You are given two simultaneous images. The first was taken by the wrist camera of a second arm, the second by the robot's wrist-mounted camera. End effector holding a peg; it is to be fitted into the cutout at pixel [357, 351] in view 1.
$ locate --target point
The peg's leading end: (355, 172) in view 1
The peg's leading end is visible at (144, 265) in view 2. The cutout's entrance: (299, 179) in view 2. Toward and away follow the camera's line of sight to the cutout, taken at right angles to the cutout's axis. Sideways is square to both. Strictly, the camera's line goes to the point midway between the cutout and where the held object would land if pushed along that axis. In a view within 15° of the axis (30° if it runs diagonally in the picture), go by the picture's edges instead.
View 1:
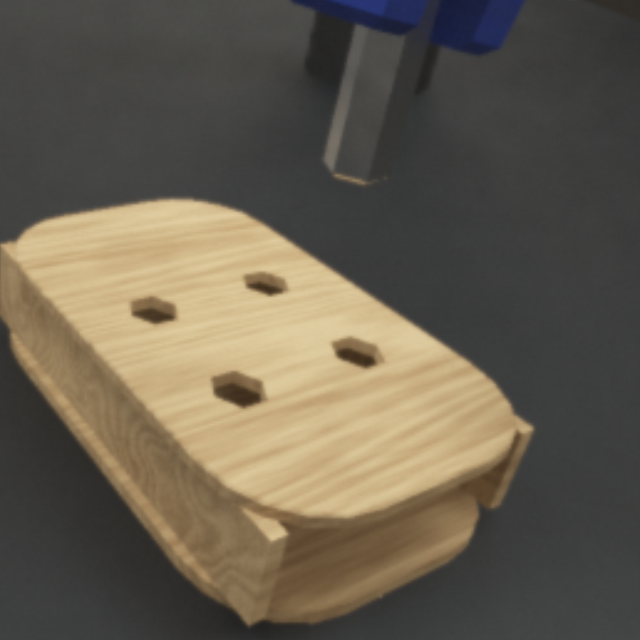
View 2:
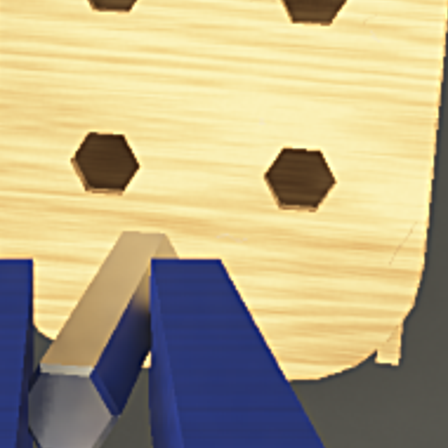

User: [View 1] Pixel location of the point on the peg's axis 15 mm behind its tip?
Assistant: (382, 68)
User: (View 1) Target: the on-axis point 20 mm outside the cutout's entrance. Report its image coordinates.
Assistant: (387, 251)
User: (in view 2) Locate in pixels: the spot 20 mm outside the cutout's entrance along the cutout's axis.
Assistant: (288, 220)
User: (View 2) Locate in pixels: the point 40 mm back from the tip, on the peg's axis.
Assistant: (71, 401)
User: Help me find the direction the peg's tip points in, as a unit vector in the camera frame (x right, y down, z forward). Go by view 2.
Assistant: [0.20, -0.25, 0.95]
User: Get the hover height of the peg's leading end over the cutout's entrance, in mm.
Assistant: 36.7 mm
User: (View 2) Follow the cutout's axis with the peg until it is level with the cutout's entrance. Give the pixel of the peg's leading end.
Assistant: (188, 184)
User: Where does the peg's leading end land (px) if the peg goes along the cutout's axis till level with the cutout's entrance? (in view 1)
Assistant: (301, 378)
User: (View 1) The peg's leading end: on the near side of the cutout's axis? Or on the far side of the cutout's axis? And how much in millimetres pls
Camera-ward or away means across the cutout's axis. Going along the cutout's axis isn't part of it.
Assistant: near side, 12.9 mm
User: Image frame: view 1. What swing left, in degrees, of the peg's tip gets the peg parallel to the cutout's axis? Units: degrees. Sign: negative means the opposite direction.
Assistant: 0
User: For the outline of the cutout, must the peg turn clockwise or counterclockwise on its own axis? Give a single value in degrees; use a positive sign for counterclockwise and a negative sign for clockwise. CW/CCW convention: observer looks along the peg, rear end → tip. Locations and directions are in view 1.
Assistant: -2
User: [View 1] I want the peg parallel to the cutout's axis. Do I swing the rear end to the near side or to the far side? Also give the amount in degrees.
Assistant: 0°
